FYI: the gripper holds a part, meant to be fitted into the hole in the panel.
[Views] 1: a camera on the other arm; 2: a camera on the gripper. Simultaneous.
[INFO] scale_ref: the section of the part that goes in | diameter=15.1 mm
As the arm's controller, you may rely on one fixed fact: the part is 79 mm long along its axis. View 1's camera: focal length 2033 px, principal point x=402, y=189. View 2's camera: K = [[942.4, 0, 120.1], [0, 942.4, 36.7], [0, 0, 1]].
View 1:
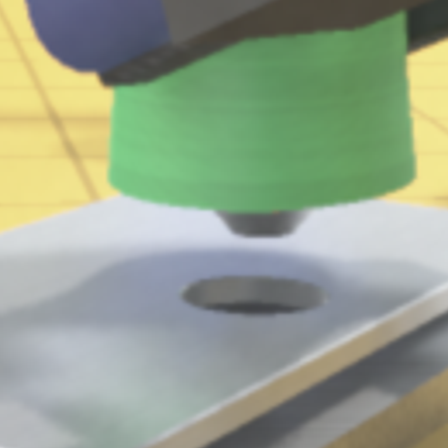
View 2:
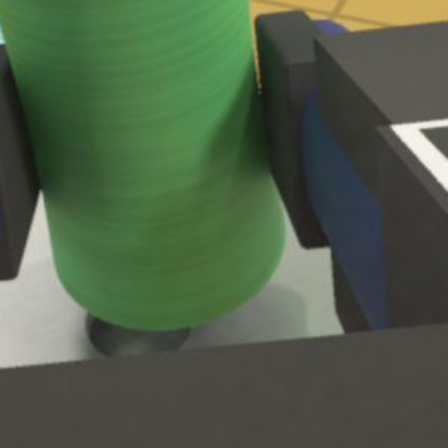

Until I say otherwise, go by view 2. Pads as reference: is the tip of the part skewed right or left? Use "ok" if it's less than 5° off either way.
ok
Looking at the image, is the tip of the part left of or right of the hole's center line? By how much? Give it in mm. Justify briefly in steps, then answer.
Tip at x=173, y=263, hole at x=139, y=318
Gap along the axis ≈ 5.8 mm
Pushed straight in, it lands at x=176, y=287
Its miss has a component of 41.2 px right
Scale that way ≈ 6.08 px/mm
Offset = 41.2 / 6.08 = 6.8 mm
=> 6.8 mm right
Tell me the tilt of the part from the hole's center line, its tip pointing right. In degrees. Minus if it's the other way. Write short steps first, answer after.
Tip at x=173, y=263
30 mm back along its center line: x=146, y=122
If it were straight, that would be at x=156, y=123
The difference has a component of 9.6 px left
At about 6.88 px/mm, that's 9.6 / 6.88 = 1.4 mm
Its tail end leans asin(1.4 / 30) = 3° that way, so its tip points right
=> 3
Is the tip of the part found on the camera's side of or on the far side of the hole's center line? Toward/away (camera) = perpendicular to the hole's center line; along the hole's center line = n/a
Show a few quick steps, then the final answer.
View 2: tip at x=173, y=263, hole at x=139, y=318
View 1: tip at x=264, y=230, hole at x=254, y=294
Let g be the gap along the axis, d the offset away from view 2's camera, and s the offset to the right in view 2
s ≈ 6.8 mm
In view 2 it looks 7.6 mm out along the axis: 0.62 g + 0.78 d - 0.03 s = 7.6
In view 1 it looks 7.8 mm out along the axis: 0.97 g + 0.18 d + 0.18 s = 7.8
Solving: g = 5.8 mm, d = 5.4 mm
=> Far side
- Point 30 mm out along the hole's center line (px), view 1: x=261, y=41
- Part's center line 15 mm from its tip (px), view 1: x=262, y=108
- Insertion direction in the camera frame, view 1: [-0.04, 0.98, 0.21]
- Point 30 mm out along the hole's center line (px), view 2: x=117, y=184
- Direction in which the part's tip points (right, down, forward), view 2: [0.16, 0.82, 0.55]
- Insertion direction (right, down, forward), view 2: [0.12, 0.81, 0.57]
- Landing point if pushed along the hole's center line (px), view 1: x=263, y=276
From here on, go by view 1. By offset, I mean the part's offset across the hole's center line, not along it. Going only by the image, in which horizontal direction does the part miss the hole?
Rightward
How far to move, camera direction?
8.6 mm toward the camera.
